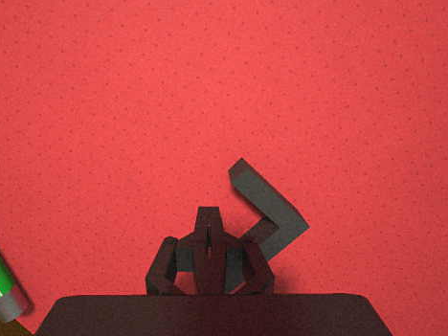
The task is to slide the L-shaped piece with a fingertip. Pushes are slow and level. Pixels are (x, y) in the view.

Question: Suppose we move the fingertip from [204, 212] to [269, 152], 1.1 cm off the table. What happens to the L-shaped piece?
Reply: It slides, and turns clockwise by about 35° (seen from above).
